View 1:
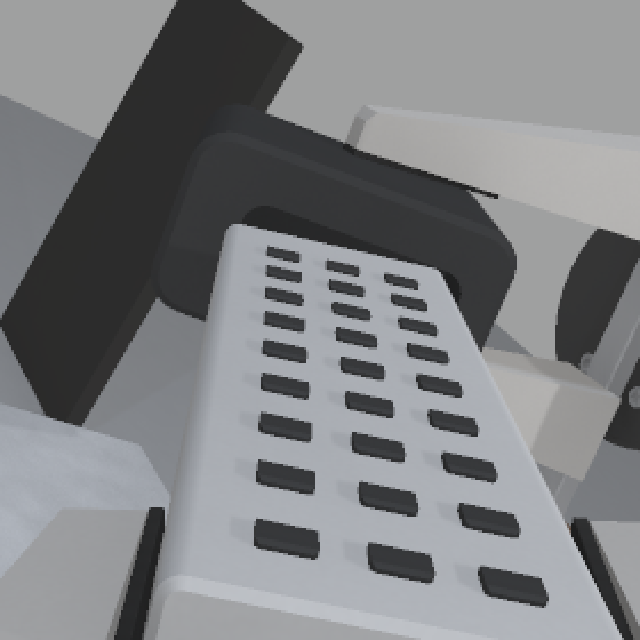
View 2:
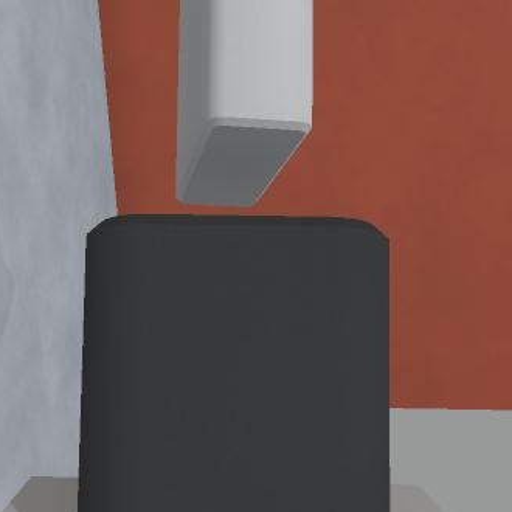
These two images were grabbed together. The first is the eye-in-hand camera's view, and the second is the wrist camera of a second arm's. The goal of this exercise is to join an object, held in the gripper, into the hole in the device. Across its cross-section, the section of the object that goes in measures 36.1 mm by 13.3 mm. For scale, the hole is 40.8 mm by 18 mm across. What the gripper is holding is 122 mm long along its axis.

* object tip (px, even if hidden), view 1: x=327, y=284
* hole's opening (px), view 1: x=341, y=286
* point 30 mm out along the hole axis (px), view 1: x=350, y=335
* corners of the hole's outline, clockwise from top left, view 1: x=250, y=198, x=468, y=279, x=429, y=371, x=214, y=293
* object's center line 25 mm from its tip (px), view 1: x=333, y=327
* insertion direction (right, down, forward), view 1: [-0.02, -0.29, 0.96]
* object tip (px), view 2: x=235, y=172
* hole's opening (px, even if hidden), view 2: x=214, y=267
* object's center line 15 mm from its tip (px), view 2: x=236, y=70
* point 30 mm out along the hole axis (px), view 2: x=217, y=55
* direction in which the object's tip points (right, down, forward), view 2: [-0.02, 1.00, -0.10]
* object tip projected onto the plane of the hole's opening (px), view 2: x=233, y=274
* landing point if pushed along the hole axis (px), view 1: x=324, y=263
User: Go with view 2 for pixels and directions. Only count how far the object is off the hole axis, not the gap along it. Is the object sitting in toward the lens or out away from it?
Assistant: out
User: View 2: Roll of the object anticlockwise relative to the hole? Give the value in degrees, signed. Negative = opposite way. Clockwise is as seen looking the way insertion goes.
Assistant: 7
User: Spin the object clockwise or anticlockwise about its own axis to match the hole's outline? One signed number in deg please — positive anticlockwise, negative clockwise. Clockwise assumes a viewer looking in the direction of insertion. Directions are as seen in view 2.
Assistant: -7
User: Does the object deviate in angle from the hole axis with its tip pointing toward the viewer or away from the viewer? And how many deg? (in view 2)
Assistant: 0°
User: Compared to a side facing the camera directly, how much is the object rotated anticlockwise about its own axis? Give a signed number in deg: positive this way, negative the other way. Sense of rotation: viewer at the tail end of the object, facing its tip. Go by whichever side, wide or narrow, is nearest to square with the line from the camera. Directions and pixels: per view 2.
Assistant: 10
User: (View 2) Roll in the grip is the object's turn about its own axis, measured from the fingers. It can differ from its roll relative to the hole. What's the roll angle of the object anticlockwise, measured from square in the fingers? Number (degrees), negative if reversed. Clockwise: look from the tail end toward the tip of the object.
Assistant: -12
